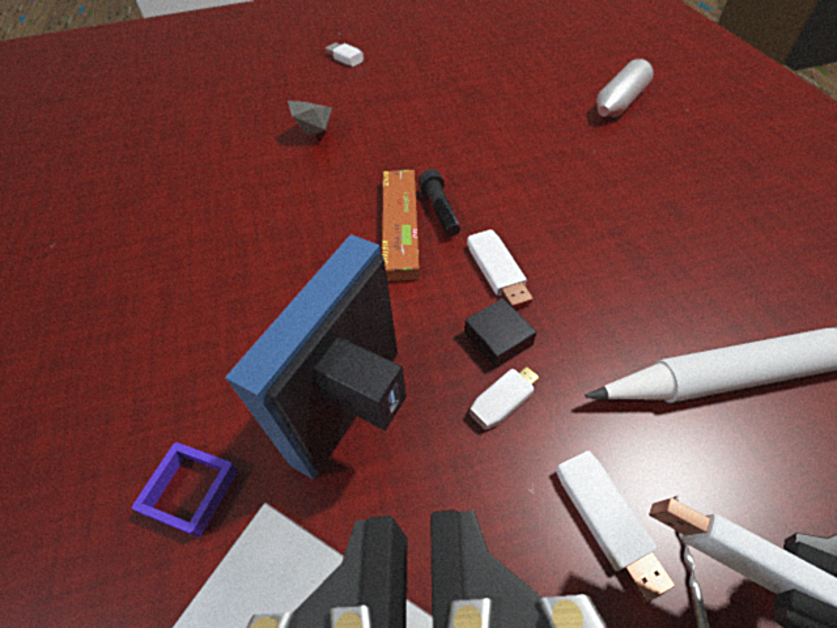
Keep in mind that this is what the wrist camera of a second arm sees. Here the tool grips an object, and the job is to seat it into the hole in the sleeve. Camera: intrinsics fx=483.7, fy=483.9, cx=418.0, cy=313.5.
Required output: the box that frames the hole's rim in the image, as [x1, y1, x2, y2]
[387, 384, 398, 413]

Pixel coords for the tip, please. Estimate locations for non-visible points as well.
(658, 506)

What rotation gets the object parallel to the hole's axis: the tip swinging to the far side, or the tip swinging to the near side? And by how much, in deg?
8° to the far side

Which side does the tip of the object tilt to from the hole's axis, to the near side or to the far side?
near side

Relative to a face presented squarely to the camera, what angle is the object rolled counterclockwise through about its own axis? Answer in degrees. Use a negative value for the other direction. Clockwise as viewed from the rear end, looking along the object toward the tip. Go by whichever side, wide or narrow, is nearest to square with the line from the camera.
-20

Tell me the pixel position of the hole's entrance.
(393, 399)

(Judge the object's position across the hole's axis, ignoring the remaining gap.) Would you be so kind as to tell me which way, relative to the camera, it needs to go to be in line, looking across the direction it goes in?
Toward the camera

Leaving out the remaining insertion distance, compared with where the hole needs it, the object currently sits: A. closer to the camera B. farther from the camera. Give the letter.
B

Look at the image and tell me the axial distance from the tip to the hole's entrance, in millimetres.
88.1

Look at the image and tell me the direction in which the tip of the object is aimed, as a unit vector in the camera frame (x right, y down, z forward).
[-0.87, -0.45, 0.20]

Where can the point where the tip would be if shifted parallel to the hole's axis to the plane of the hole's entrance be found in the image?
(408, 387)

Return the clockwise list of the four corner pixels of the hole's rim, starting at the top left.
(395, 384), (398, 401), (391, 413), (387, 396)

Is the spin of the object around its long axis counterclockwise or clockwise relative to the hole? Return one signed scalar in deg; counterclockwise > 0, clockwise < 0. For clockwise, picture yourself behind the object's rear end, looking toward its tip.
5

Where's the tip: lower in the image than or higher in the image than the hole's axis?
higher

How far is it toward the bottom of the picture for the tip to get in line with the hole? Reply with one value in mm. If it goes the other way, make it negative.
6.1

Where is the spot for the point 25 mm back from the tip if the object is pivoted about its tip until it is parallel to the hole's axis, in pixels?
(748, 549)
